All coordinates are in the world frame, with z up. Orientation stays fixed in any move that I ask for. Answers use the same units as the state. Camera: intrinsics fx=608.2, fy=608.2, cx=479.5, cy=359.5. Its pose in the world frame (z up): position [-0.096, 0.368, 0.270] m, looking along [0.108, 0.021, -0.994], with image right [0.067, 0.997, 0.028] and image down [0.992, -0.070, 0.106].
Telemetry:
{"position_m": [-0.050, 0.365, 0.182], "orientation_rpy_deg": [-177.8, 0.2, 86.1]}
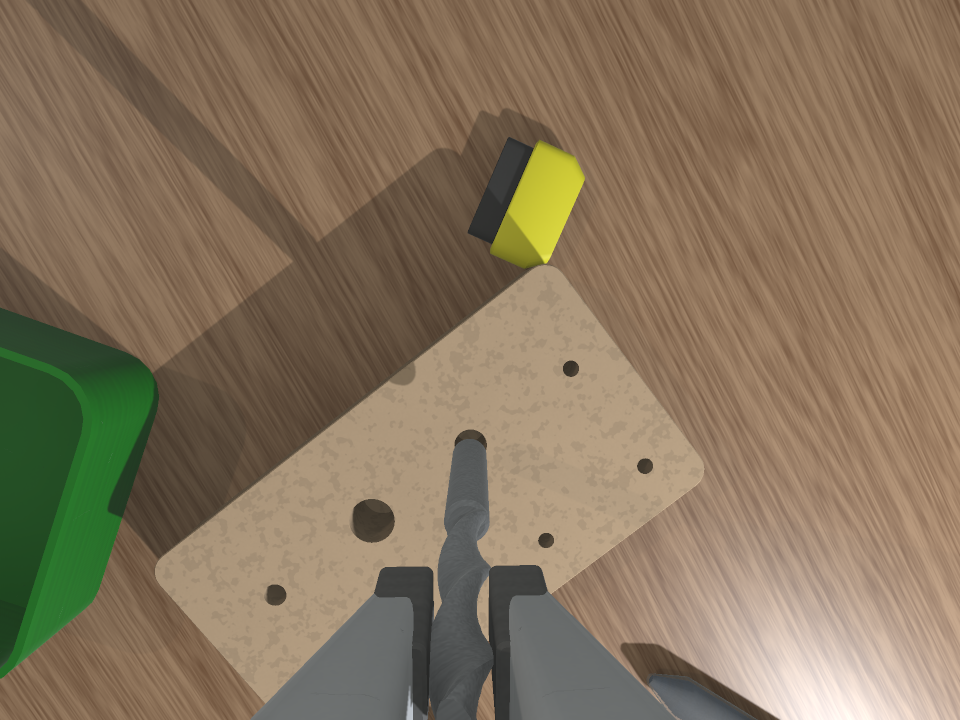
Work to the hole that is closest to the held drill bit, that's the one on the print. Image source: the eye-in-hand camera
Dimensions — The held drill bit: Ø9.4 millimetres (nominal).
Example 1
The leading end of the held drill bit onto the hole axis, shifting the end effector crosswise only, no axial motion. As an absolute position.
[-0.048, 0.365, 0.182]
